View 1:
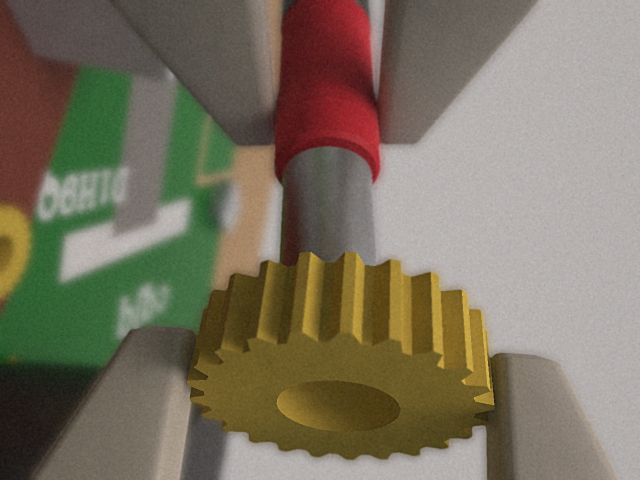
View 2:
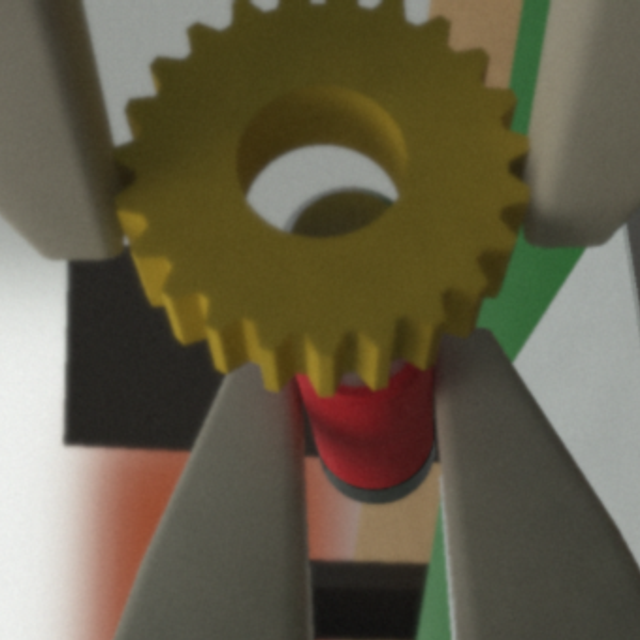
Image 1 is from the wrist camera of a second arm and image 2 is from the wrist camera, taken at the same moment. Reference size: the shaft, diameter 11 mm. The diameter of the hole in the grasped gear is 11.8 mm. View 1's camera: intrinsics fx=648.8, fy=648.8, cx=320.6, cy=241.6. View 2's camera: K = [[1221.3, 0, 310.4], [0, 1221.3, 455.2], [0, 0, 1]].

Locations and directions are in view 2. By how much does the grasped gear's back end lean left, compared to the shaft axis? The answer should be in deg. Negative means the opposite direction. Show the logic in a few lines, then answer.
Leading end at [322, 215]
10 mm back along its center line: [321, 144]
If it were straight, that would be at [309, 142]
The difference has a component of 11.2 px right
At about 14.87 px/mm, that's 11.2 / 14.87 = 0.8 mm
Its back end leans asin(0.8 / 10) = 5° that way, so its leading end points left
Answer: -5
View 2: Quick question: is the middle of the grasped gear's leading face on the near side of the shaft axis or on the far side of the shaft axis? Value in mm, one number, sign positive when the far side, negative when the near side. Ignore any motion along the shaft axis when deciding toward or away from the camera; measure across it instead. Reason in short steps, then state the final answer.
View 2: leading end at [322, 215], shaft at [346, 242]
View 1: leading end at [342, 335], shaft at [328, 299]
Let g be the gap along the axis, d the offset away from view 2's camera, and s the offset to the right in view 2
s ≈ -1.4 mm
In view 2 it looks 2.3 mm out along the axis: 0.47 g + 0.88 d + 0.01 s = 2.3
In view 1 it looks 3.7 mm out along the axis: 0.85 g + 0.52 d + 0.05 s = 3.7
Solving: g = 4.2 mm, d = 0.4 mm
Answer: 0.4
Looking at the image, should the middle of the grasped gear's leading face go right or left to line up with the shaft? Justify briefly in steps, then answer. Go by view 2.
Leading end at [322, 215], shaft at [346, 242]
Gap along the axis ≈ 4.3 mm
Pushed straight on, it lands at [327, 241]
Its miss has a component of 18.3 px left
Scale that way ≈ 12.77 px/mm
Offset = 18.3 / 12.77 = 1.4 mm
Answer: Right
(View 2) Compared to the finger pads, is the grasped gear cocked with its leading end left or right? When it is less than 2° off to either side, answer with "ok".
ok
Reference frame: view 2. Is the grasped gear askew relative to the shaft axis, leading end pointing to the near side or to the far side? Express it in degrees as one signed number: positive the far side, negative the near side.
1
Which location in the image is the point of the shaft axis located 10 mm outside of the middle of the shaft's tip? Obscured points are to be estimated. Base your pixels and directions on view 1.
[329, 387]
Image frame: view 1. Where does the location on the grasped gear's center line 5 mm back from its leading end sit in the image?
[339, 380]
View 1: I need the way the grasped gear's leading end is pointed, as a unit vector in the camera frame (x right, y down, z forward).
[0.08, -0.79, 0.61]
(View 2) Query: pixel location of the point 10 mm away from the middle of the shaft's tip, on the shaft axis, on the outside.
[336, 176]
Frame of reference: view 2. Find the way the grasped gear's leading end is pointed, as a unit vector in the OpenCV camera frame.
[0.02, 0.29, 0.96]
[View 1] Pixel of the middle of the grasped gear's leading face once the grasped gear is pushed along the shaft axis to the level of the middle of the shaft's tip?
[341, 300]
